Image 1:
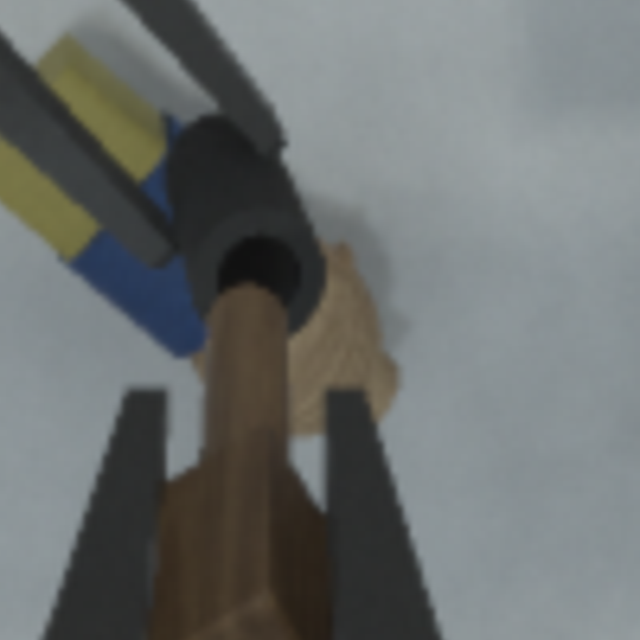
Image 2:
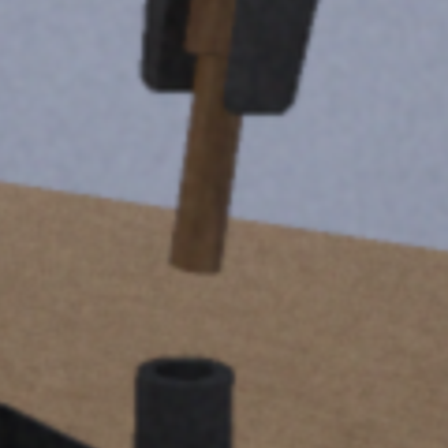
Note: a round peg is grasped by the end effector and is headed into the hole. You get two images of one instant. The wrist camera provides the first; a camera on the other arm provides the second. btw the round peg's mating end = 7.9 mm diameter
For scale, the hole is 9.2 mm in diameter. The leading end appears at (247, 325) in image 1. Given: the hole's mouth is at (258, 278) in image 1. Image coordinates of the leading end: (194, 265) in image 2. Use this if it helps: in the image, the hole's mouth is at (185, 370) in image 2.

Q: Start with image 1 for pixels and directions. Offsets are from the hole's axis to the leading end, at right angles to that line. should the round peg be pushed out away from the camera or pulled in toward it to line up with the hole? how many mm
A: pushed out away from the camera, 3 mm

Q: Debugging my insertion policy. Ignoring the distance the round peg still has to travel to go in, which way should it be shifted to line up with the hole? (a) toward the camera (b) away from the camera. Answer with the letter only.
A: b

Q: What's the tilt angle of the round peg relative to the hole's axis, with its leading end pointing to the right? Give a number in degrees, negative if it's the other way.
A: 8

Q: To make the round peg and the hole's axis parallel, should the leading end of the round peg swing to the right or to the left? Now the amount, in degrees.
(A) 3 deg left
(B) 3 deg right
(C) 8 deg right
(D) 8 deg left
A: D

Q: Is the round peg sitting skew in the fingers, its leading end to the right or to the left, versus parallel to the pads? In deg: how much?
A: 0 deg

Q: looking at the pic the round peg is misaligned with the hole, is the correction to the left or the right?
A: to the right

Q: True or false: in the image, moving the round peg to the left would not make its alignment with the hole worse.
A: False

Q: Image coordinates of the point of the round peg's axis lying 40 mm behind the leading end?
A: (244, 567)

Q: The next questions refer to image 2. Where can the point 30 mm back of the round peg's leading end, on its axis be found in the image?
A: (223, 64)

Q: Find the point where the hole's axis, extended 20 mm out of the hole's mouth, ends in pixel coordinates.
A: (188, 235)

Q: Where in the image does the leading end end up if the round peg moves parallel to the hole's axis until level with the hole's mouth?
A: (191, 379)

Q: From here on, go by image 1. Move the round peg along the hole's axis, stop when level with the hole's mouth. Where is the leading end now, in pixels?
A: (226, 257)

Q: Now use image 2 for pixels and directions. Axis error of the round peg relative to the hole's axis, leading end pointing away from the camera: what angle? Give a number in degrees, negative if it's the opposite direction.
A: 5

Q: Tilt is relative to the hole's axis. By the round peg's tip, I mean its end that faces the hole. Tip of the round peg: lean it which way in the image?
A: Right

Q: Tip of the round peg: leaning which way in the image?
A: Left
